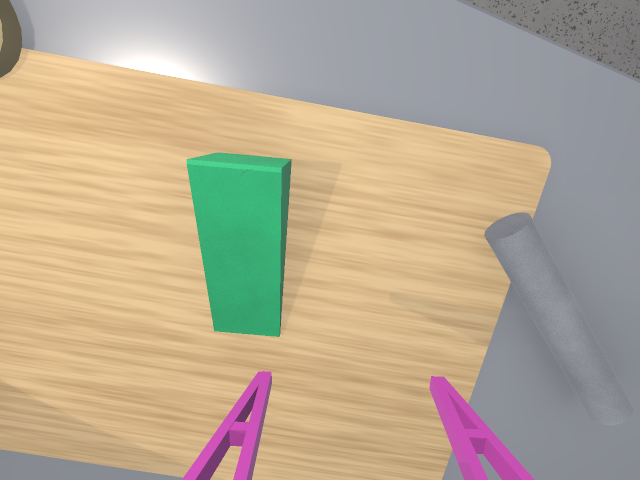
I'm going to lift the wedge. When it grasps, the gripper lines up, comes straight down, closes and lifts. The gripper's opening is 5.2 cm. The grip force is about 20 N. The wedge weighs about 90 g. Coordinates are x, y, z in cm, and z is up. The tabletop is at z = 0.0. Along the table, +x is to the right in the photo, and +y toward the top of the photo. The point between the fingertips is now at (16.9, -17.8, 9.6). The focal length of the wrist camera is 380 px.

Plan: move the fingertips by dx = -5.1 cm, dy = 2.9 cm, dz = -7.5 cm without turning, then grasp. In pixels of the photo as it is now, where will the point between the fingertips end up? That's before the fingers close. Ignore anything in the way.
(241, 234)

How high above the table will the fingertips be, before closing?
2.1 cm

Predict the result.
It's held firmly, and lifts cleanly.

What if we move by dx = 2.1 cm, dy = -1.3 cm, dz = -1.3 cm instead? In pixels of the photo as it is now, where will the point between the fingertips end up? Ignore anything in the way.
(405, 387)

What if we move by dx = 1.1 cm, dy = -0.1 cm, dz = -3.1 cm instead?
(373, 334)

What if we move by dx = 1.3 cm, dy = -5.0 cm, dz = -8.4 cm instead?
(363, 362)

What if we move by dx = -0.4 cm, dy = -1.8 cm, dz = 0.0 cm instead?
(338, 424)

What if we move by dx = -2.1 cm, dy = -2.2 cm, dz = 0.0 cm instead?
(289, 433)

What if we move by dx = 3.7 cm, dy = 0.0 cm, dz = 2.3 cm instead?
(492, 436)

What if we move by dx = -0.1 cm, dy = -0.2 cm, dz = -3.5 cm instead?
(342, 330)

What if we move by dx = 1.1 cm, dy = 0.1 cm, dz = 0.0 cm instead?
(383, 377)
